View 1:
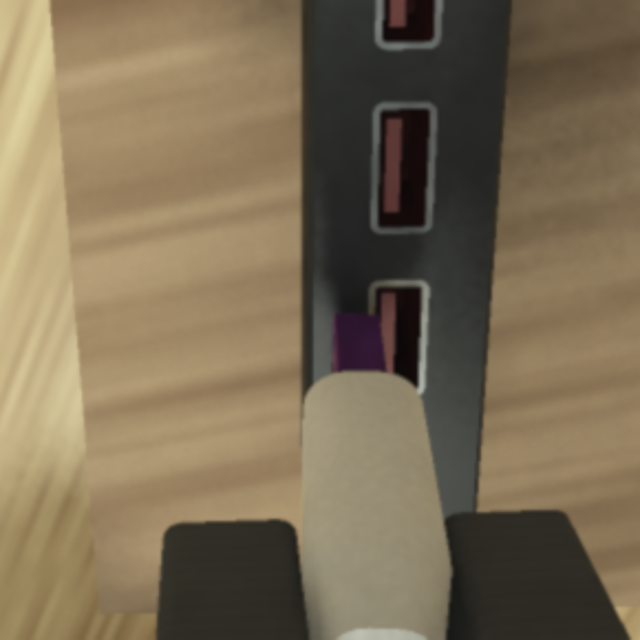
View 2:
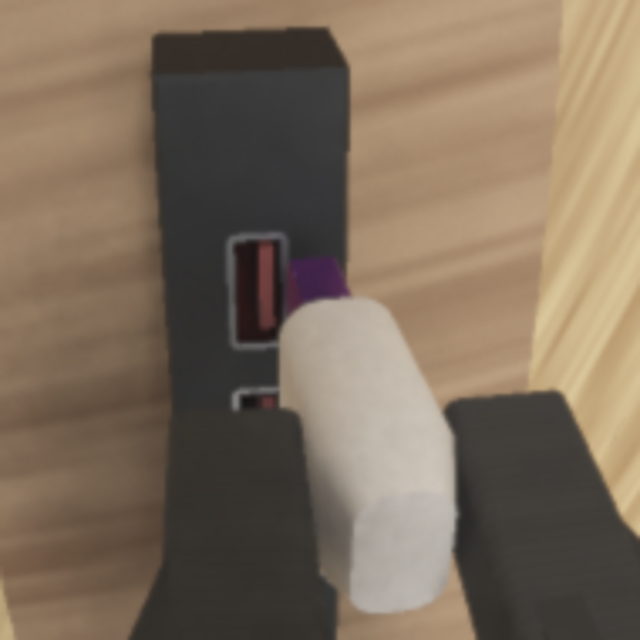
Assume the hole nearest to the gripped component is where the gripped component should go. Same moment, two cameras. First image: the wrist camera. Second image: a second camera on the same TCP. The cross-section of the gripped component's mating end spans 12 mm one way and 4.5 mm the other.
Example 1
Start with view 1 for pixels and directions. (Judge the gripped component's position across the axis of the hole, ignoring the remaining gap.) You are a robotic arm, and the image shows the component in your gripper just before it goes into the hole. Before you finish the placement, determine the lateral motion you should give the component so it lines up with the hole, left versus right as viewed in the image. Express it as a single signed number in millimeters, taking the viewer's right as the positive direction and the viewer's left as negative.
+4.7 mm
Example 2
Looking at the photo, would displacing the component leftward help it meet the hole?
No
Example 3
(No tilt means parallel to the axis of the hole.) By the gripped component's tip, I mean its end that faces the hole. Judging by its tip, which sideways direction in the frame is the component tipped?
Right
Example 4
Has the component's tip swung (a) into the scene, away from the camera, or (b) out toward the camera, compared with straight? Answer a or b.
b
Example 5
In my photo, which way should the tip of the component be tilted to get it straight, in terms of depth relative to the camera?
Away from the camera
